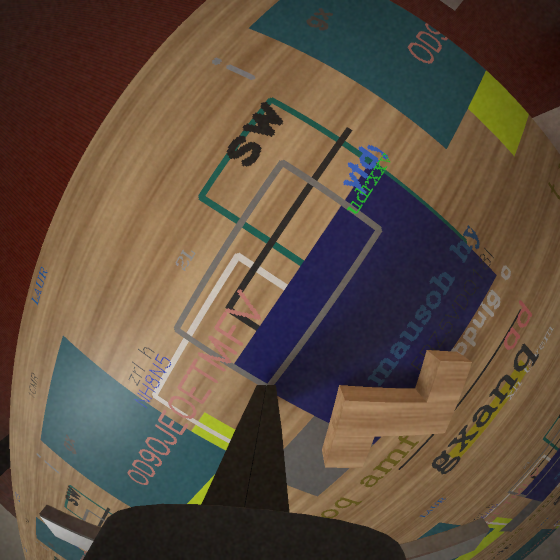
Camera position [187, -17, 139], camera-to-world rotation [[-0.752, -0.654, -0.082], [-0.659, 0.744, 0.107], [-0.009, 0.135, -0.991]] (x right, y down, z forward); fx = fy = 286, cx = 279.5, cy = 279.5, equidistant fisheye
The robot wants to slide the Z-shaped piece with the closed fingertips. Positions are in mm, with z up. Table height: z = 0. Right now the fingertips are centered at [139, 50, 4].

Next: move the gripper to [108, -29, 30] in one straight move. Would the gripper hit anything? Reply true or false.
false

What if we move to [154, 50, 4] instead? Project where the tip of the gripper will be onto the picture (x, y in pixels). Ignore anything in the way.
[245, 381]
